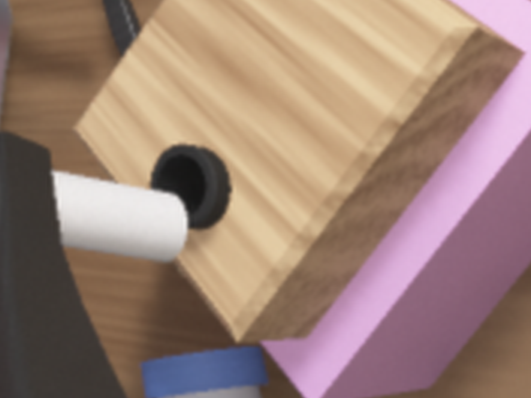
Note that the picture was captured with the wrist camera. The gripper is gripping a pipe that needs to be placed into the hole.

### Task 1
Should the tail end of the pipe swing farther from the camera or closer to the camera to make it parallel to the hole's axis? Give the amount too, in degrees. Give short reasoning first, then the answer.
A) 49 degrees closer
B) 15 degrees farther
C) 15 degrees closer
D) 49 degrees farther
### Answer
Tip at [165, 227]
10 mm back along its center line: [106, 216]
If it were straight, that would be at [120, 223]
The difference has a component of 16.2 px farther from the camera
At about 6.12 px/mm, that's 16.2 / 6.12 = 2.6 mm
Its tail end leans asin(2.6 / 10) = 15° that way, so its tip points closer to the camera
=> C
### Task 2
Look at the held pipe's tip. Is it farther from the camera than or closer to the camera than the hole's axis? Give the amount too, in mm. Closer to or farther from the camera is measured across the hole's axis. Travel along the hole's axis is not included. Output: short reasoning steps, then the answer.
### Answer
Tip at [165, 227], hole at [181, 185]
Gap along the axis ≈ 17.9 mm
Pushed straight in, it lands at [236, 233]
Its miss has a component of 56.7 px closer to the camera
Scale that way ≈ 5.63 px/mm
Offset = 56.7 / 5.63 = 10.1 mm
=> 10.1 mm closer
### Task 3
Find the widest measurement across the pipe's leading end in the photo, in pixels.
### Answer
68
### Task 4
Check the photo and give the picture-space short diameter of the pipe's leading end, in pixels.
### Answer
41
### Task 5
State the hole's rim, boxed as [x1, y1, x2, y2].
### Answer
[157, 154, 206, 216]
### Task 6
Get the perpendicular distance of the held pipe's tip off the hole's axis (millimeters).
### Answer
11.7
